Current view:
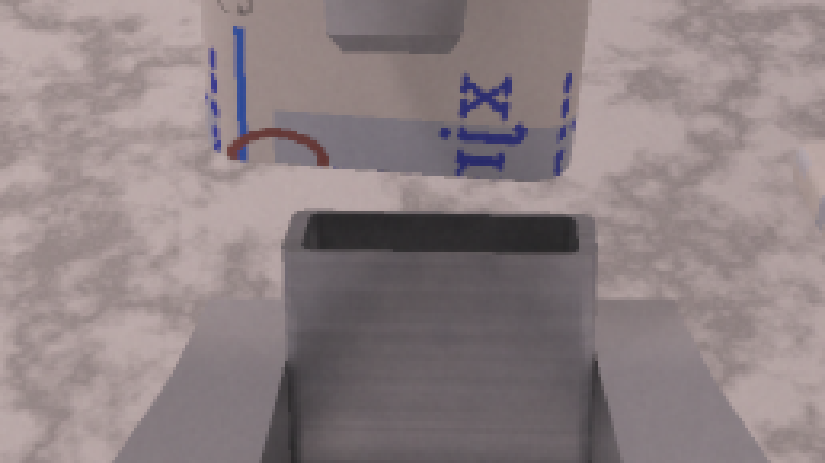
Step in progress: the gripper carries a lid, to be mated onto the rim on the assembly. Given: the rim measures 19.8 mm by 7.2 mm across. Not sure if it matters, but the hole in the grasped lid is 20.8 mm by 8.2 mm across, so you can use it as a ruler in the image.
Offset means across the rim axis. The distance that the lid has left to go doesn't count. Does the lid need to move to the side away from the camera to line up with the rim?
No

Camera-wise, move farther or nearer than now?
Nearer

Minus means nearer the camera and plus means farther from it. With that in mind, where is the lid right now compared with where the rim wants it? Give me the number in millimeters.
+5.4 mm

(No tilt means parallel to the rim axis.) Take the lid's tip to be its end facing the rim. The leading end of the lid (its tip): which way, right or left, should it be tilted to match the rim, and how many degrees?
Right, 3°

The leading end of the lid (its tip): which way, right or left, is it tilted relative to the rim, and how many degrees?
Left, 3°

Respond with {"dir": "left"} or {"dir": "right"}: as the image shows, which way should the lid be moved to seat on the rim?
{"dir": "right"}

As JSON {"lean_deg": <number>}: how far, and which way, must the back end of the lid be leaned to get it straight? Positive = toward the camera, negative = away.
{"lean_deg": -17}

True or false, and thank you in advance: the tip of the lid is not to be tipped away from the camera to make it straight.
True

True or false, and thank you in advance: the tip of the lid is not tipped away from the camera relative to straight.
False
